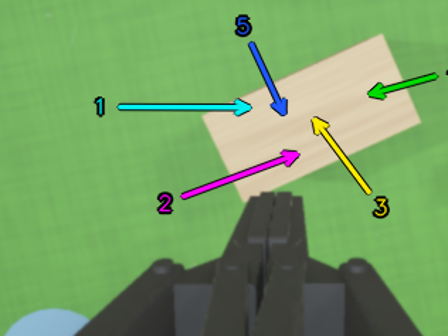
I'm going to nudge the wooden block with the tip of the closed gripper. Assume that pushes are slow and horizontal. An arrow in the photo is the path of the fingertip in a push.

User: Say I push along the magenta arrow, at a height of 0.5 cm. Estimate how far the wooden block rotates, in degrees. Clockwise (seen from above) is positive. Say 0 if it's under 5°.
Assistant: -29
